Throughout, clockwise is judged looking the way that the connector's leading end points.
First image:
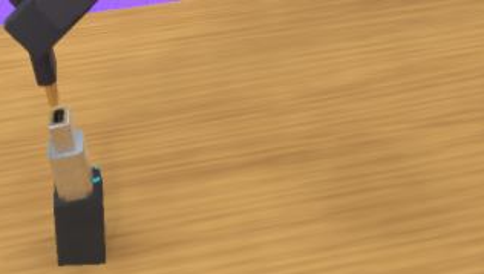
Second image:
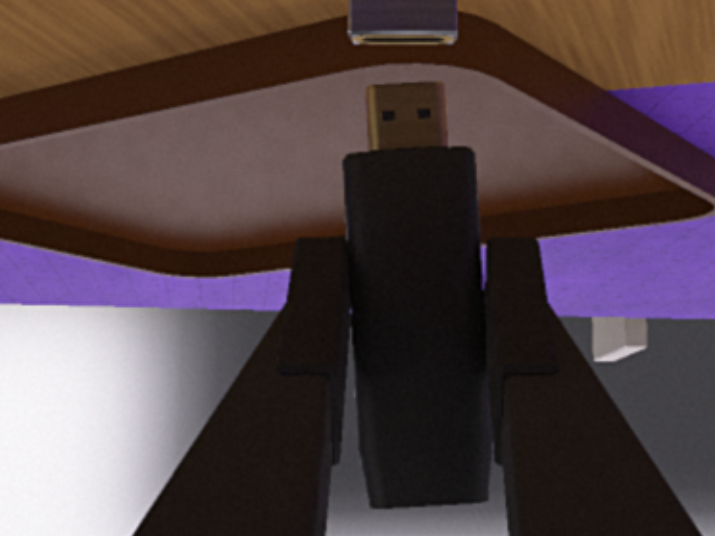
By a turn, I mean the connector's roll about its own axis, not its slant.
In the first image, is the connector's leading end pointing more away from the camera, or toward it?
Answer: Away
